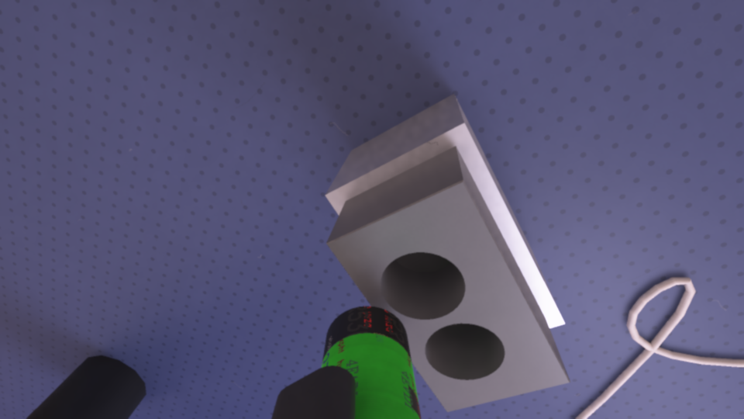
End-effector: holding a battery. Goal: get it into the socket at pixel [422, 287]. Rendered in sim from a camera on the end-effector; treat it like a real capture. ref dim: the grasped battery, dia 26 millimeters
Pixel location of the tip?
[366, 340]
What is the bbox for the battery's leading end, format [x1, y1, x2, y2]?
[326, 305, 407, 373]
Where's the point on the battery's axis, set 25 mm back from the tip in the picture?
[367, 405]
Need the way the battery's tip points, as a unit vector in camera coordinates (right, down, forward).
[-0.01, -0.30, 0.96]
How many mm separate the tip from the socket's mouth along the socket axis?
10 mm
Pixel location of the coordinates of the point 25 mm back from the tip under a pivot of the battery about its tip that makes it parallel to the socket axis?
[352, 415]
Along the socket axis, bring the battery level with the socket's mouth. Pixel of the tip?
[371, 319]
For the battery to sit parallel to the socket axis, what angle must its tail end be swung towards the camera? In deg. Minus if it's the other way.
-9
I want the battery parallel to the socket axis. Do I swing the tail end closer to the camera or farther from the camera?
Farther
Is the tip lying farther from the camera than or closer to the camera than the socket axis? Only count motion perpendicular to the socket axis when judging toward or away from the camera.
Farther
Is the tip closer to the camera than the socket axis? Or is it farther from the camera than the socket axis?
Farther
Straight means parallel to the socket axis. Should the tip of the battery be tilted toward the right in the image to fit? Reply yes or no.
yes
